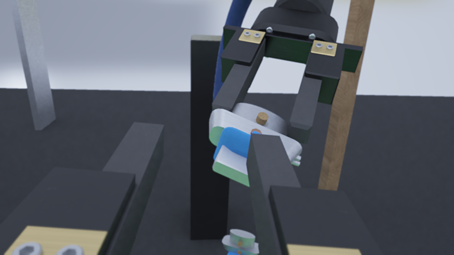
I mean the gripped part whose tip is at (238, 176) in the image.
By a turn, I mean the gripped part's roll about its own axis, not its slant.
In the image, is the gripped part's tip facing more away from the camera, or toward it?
Toward
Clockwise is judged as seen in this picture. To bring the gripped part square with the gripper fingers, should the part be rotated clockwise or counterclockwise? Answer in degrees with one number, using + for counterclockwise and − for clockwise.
14
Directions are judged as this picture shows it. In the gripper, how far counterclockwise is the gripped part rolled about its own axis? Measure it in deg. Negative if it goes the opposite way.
-14
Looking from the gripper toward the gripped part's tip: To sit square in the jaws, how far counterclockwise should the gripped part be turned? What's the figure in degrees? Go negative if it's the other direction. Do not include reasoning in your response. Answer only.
-14
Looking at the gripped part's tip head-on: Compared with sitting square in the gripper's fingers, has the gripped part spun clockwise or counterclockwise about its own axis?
Clockwise
